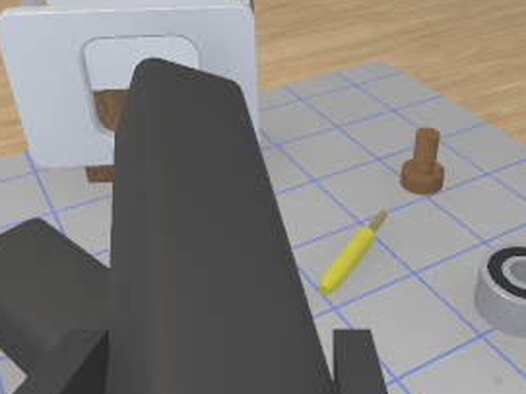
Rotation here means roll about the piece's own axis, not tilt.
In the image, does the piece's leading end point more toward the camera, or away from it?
Away
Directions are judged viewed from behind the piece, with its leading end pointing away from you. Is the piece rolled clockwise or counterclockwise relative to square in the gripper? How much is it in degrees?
24° clockwise
